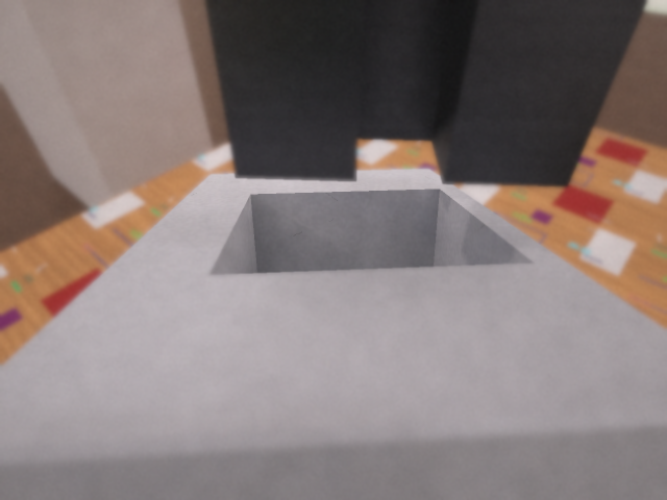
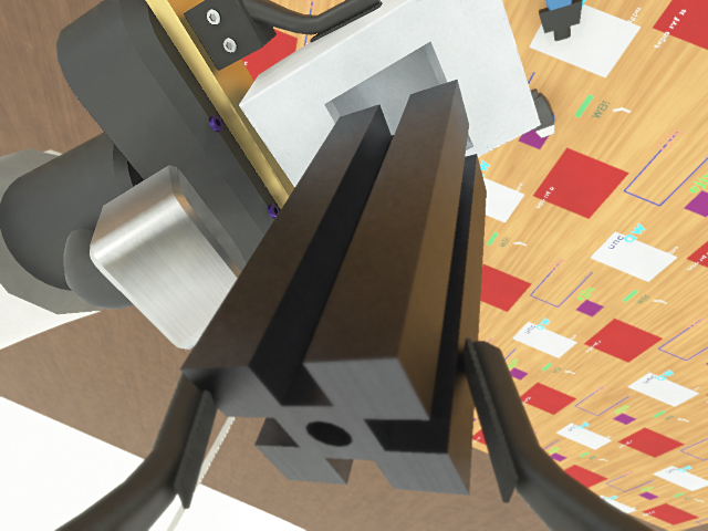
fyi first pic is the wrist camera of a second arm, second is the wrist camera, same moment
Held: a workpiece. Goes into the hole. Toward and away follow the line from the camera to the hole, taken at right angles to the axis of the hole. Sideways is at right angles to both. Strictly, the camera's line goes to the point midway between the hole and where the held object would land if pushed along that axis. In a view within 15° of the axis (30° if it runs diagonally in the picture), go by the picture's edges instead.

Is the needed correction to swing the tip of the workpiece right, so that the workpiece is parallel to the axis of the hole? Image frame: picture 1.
yes

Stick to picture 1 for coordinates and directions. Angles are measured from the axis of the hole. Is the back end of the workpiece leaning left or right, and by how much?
Right, 3°

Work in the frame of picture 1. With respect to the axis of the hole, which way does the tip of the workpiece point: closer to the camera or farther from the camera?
farther

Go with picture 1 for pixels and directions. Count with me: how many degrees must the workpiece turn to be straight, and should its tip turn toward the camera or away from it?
19 degrees, toward the camera.

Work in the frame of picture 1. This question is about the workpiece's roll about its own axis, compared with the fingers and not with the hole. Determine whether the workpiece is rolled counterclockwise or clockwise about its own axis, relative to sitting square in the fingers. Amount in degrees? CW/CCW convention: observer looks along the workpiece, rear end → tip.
24° counterclockwise

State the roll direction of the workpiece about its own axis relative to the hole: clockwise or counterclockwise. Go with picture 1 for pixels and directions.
clockwise

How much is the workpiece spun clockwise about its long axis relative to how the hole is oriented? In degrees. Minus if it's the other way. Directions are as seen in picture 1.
6
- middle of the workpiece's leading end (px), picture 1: (390, 115)
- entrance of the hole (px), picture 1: (356, 219)
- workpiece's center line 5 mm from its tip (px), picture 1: (394, 71)
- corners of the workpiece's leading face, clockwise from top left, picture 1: (282, 70), (490, 74), (567, 187), (235, 178)
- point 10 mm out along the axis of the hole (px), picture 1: (357, 140)
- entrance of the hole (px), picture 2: (401, 126)
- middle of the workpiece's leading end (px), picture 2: (414, 154)
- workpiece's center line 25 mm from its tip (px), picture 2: (397, 210)
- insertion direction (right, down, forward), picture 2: [-0.05, -0.55, 0.83]
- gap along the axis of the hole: 13 mm
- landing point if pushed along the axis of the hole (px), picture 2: (406, 138)
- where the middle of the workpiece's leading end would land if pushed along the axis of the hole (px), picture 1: (387, 219)
